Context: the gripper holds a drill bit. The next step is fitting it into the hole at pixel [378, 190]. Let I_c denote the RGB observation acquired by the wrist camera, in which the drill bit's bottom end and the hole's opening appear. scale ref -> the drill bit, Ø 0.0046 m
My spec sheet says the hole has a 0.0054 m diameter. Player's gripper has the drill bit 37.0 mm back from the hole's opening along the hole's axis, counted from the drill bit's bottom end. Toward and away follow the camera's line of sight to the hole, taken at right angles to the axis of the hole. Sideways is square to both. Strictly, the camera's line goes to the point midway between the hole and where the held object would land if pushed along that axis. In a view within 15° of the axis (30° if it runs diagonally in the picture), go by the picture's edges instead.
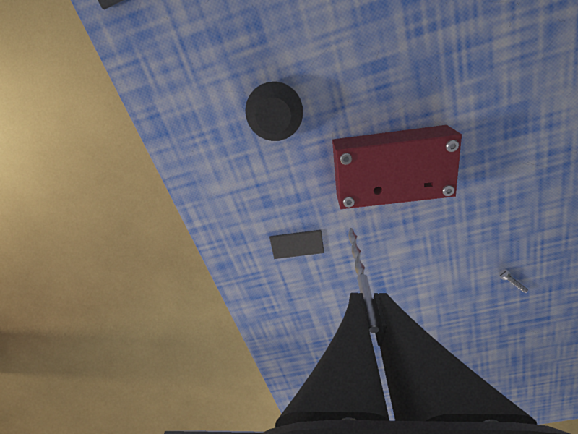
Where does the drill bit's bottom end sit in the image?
[351, 231]

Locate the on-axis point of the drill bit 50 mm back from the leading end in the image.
[368, 304]

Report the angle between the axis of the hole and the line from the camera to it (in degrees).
27°

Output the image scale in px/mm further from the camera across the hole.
1.5

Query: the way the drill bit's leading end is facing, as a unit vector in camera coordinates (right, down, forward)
[0.01, -0.56, 0.83]

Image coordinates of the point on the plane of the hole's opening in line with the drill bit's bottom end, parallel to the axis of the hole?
[343, 200]

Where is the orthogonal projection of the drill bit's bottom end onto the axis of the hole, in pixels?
[392, 219]

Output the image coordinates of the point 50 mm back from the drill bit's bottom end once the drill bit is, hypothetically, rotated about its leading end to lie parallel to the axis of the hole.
[369, 294]

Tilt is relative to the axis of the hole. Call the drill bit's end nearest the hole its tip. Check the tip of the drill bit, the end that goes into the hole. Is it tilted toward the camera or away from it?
Toward the camera

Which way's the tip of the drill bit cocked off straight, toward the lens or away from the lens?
Toward

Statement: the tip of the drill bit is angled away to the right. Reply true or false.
true

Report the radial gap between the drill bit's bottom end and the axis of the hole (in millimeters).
21.7 mm
